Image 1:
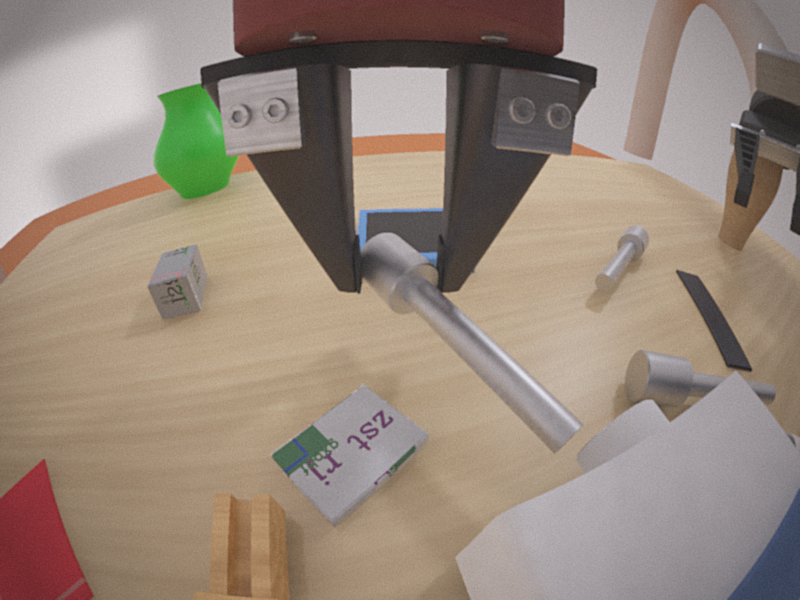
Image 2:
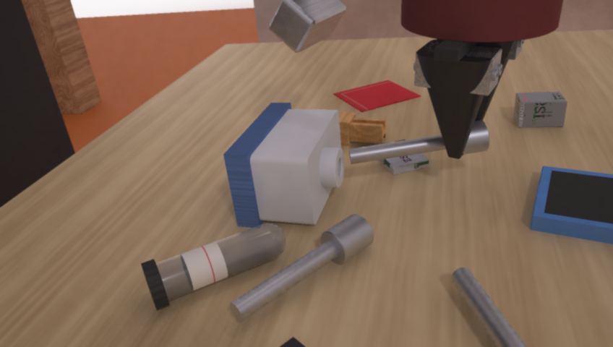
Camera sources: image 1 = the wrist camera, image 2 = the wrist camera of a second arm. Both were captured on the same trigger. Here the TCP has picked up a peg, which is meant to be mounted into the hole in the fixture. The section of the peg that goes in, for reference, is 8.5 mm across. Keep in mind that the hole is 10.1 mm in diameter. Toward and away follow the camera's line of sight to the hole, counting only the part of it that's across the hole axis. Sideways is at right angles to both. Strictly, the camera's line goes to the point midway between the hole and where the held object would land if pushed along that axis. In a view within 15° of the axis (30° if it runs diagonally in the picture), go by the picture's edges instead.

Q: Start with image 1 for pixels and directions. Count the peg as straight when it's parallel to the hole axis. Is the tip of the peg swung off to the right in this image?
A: Yes.
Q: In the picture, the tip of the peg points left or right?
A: right
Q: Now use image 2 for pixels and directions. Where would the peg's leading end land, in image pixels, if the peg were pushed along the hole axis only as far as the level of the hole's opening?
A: x=345, y=156
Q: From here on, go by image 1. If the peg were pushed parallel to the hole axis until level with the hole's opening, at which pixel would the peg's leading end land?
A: x=576, y=450
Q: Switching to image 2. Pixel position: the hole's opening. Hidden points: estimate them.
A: x=340, y=167
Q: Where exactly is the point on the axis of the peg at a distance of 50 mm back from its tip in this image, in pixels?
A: x=439, y=142
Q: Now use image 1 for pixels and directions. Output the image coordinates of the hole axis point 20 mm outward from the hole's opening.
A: x=570, y=368
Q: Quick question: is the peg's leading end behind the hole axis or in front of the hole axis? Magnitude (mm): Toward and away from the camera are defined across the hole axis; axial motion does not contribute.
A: In front, 8.0 mm
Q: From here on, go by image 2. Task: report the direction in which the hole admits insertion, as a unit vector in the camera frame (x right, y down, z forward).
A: [-0.96, -0.05, 0.29]
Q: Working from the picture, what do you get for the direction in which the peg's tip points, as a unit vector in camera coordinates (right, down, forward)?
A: [-0.99, 0.16, 0.04]
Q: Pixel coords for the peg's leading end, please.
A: x=350, y=156
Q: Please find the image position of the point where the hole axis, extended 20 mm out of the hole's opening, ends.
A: x=377, y=169
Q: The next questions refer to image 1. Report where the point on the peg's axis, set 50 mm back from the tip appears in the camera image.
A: x=426, y=300
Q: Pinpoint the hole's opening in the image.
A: x=615, y=431
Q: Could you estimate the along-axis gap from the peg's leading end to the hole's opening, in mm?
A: 2.9 mm
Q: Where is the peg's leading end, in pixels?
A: x=569, y=439
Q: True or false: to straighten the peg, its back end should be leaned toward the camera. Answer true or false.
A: false
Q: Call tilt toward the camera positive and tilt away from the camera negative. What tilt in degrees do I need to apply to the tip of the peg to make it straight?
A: +14°
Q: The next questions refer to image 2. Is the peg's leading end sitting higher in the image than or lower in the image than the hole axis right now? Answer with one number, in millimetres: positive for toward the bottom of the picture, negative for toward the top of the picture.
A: -6.1
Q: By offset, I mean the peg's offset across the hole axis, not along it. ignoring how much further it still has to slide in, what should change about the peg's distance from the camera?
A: make it closer
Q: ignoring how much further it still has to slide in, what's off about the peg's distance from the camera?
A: it's too far
